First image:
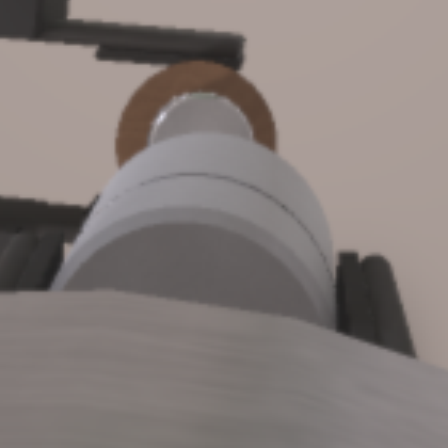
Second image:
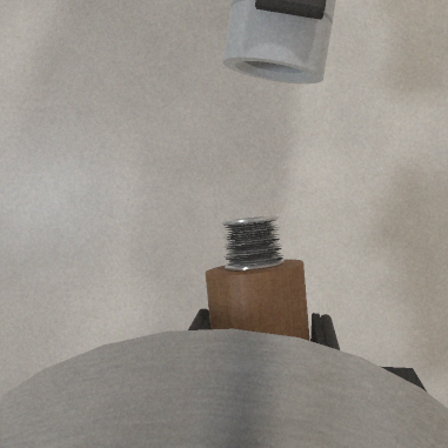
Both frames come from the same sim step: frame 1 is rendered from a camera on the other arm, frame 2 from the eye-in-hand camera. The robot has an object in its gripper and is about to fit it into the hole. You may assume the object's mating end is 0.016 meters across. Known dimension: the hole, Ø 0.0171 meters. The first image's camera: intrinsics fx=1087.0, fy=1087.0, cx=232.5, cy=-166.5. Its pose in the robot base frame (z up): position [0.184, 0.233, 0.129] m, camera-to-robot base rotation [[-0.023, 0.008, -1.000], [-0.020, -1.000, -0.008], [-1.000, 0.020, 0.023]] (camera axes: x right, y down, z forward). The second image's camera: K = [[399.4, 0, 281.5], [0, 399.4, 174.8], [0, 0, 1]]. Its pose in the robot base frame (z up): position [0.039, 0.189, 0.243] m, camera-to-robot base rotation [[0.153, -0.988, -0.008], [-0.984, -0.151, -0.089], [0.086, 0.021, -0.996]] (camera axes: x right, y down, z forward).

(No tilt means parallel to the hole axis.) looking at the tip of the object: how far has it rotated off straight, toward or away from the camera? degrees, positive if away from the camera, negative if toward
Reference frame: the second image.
+9.3°
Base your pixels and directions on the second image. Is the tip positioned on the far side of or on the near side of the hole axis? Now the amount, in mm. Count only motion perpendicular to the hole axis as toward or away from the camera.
4 mm to the near side
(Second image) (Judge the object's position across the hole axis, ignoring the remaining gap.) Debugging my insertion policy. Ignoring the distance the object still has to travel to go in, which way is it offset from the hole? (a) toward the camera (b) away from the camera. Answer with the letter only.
a
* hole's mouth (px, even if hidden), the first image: (208,256)
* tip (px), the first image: (202,148)
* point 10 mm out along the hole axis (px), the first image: (216,223)
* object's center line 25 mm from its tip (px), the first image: (192,140)
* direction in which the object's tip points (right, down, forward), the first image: [0.09, -0.23, -0.97]
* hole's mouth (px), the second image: (273,71)
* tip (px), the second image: (250,217)
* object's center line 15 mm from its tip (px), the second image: (255,275)
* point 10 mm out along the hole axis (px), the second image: (267,108)
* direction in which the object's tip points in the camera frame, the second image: [-0.10, -0.99, 0.09]
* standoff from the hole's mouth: 39 mm
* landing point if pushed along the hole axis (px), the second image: (273,68)
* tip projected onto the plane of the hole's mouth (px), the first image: (169,254)
